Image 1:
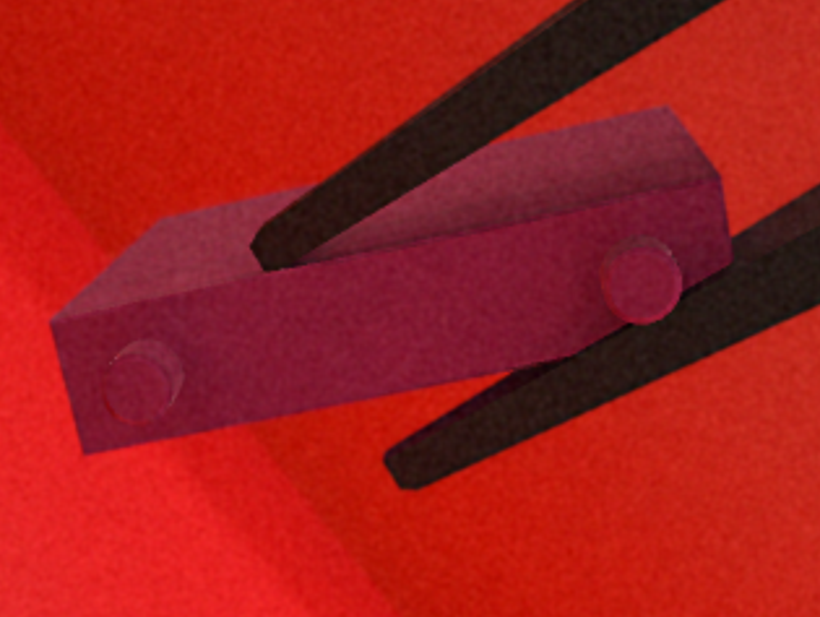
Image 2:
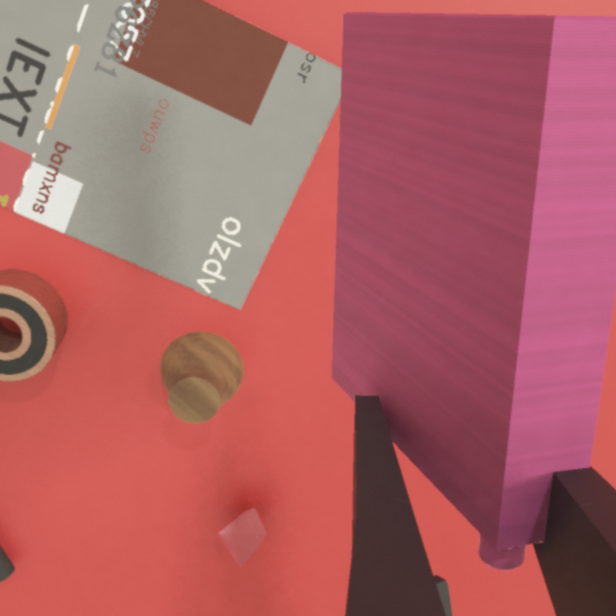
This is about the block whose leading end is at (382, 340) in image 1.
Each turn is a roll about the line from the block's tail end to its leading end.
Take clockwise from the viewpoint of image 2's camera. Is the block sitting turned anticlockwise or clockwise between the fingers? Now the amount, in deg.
Anticlockwise, 19 degrees
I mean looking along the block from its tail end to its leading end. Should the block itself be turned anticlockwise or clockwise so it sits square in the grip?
Clockwise
